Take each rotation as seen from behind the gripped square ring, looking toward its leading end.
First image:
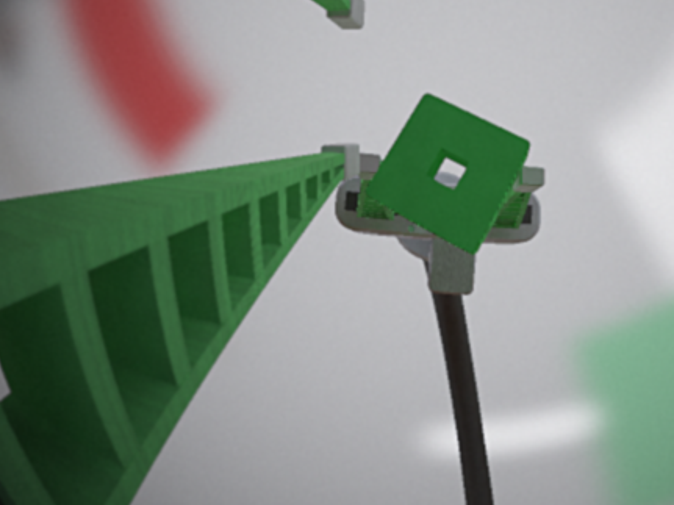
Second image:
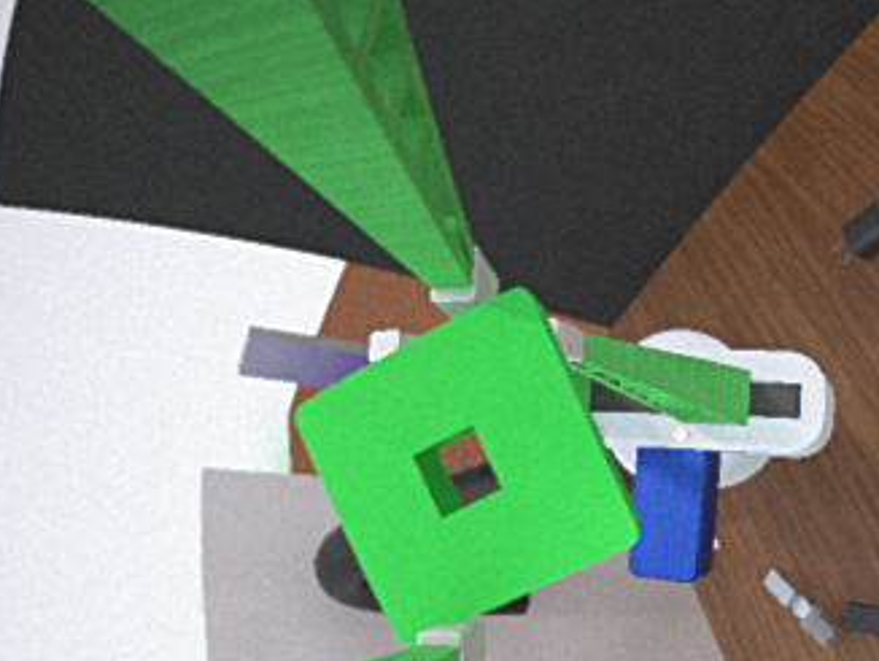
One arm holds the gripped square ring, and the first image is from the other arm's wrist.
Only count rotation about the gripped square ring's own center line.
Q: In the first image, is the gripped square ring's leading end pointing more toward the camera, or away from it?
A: toward
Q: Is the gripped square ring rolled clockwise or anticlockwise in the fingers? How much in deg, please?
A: anticlockwise, 25°
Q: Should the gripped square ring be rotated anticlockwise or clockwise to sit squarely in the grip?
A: clockwise
